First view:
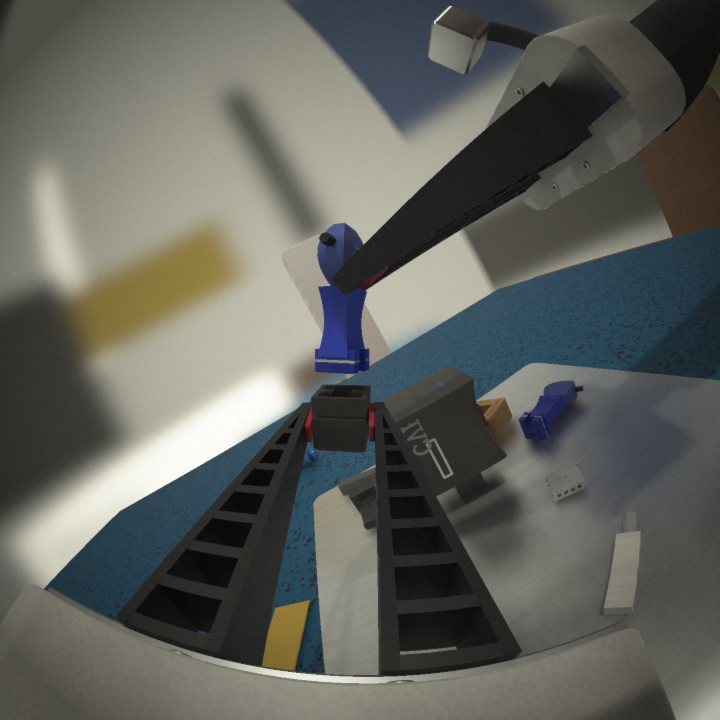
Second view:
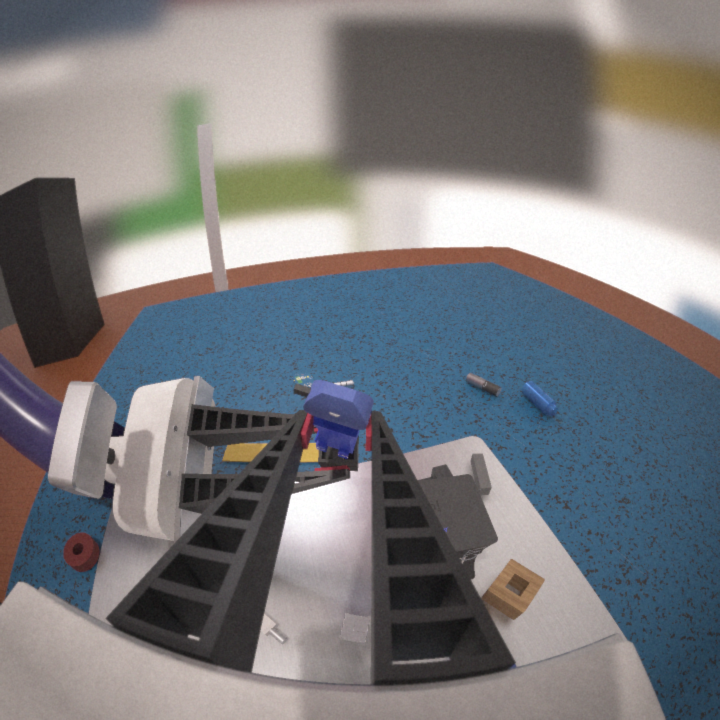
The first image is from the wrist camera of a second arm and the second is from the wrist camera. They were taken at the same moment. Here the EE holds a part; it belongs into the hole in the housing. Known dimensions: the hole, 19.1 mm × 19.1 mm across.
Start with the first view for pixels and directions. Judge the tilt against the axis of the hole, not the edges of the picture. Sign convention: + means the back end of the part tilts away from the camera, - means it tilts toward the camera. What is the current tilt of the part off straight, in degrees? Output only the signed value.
+5
